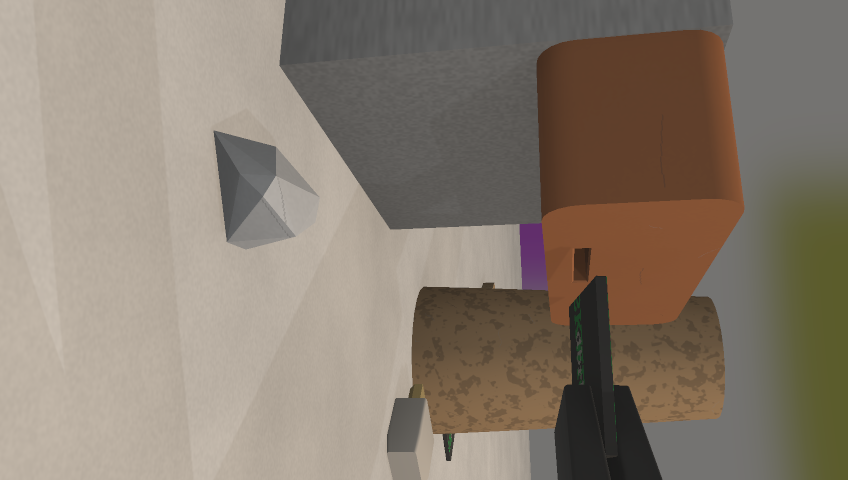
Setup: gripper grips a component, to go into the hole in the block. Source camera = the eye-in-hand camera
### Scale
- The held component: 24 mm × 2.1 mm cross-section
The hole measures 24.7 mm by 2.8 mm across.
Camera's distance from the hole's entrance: 16.0 cm
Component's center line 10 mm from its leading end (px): (588, 341)
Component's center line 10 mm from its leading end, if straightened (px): (588, 341)
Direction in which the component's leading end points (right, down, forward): [0.02, -0.95, 0.32]
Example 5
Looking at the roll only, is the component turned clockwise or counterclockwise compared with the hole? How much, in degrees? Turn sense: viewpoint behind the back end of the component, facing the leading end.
11° clockwise
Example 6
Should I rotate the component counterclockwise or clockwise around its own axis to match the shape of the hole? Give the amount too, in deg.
11° counterclockwise
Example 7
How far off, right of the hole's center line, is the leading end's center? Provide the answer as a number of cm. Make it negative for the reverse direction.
0.08
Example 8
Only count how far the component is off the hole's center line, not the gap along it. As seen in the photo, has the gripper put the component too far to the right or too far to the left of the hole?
It has put it too far to the right.
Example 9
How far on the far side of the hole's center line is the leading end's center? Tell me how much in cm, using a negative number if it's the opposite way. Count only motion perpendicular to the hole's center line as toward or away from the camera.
-0.79
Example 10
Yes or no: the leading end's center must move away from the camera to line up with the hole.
Yes
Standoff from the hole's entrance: 0.76 cm
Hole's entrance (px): (580, 266)
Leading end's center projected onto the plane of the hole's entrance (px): (584, 255)
